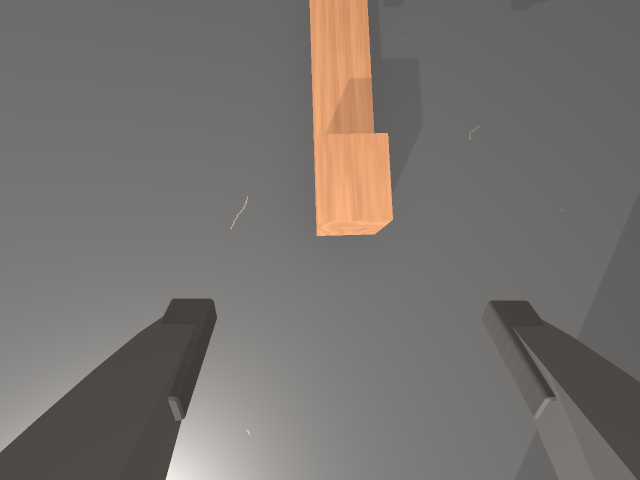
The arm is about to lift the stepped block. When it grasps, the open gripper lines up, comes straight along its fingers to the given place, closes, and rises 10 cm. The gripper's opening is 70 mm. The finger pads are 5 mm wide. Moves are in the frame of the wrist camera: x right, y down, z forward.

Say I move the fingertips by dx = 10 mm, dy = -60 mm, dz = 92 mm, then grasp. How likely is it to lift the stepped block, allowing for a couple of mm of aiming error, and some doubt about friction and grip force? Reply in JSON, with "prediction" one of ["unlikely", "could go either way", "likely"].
{"prediction": "unlikely"}
